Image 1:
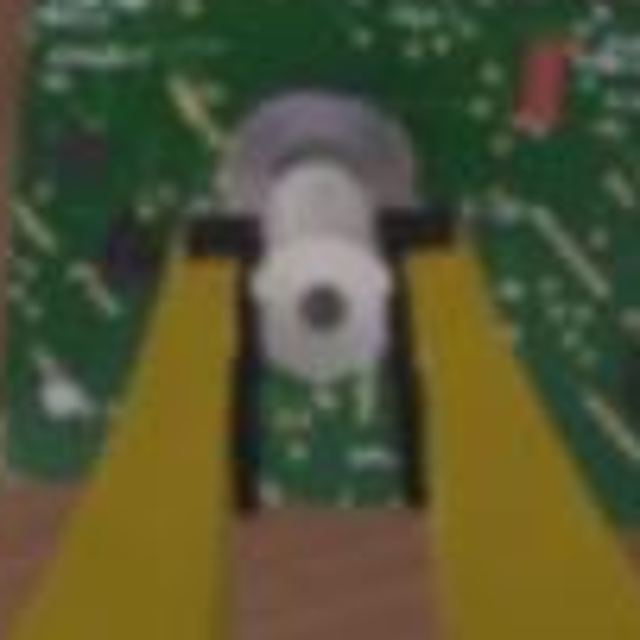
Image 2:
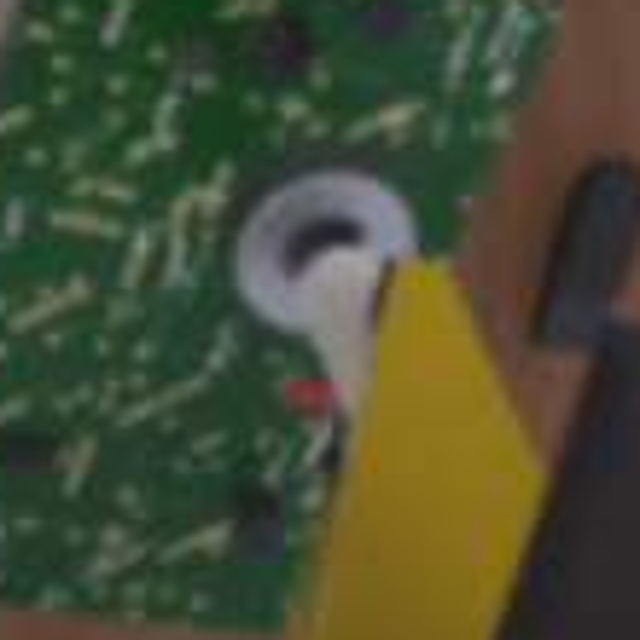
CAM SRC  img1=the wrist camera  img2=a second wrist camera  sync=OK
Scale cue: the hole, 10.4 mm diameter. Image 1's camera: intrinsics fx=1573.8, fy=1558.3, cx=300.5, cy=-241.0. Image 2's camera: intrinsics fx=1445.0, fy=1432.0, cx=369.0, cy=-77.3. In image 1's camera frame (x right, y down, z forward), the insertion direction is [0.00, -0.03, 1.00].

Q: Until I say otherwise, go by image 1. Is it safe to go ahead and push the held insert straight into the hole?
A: Yes. It's lined up and straight, so slide it straight in.
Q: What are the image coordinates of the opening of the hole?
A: [318, 190]
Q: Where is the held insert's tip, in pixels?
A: [318, 206]
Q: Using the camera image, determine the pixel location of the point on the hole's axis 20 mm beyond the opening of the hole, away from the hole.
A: [320, 246]
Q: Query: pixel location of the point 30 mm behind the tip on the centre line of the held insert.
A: [322, 302]
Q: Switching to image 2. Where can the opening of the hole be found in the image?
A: [328, 257]
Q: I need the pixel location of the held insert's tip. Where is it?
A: [339, 283]
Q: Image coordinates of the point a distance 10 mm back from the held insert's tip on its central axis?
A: [359, 330]
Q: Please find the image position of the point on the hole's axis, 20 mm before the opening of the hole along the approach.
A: [368, 350]
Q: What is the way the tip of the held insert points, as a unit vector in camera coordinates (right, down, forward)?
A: [-0.26, -0.33, 0.91]
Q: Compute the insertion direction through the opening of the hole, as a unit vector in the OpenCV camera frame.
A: [-0.26, -0.33, 0.91]
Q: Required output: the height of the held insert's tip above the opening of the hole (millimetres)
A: 6 mm
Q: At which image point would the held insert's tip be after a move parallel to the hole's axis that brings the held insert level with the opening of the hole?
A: [328, 256]
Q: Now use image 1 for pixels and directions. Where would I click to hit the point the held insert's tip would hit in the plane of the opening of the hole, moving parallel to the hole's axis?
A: [318, 190]
